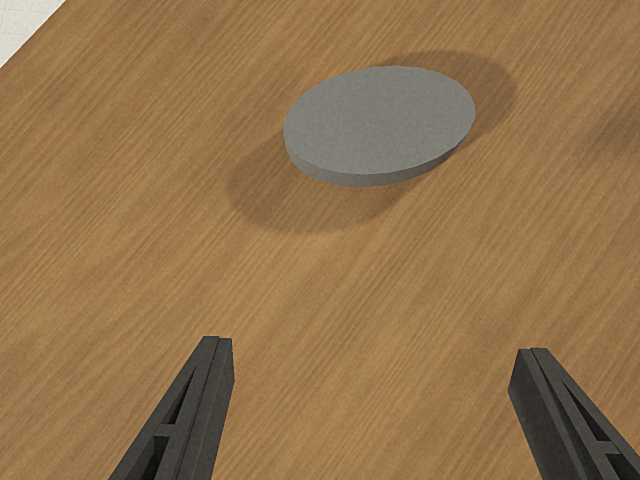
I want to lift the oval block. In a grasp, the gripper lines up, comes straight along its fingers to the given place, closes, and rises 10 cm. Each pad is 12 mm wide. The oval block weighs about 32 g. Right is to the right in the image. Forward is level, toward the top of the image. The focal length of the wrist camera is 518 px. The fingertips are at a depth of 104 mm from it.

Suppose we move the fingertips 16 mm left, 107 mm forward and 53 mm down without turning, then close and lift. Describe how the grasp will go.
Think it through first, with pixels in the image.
Open fingertips: [222, 35] and [385, 40]
Their height above the table: 33 mm
Way in: clear.
Between the pads: nothing. They close 22 mm to the side of it.
Answer: The fingers miss it, and close on air.
